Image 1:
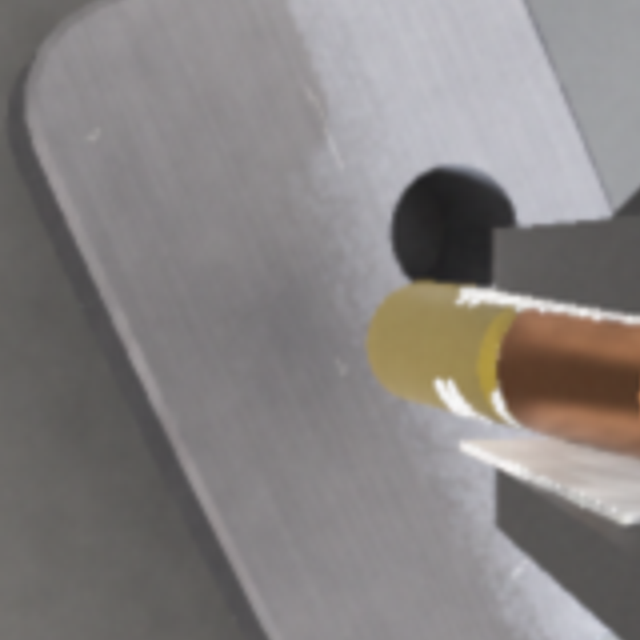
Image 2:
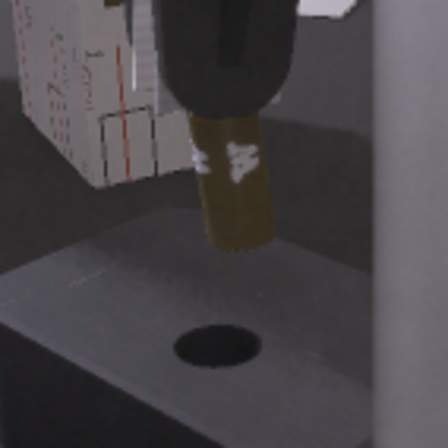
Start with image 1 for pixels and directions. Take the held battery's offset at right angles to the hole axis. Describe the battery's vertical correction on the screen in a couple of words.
Move it up

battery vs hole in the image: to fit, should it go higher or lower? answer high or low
high

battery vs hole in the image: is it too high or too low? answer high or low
low

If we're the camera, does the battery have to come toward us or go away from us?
away from us

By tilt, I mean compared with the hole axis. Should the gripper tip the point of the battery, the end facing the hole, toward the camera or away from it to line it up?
Away from it

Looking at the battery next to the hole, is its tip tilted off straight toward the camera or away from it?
Its tip is tilted off toward the camera.
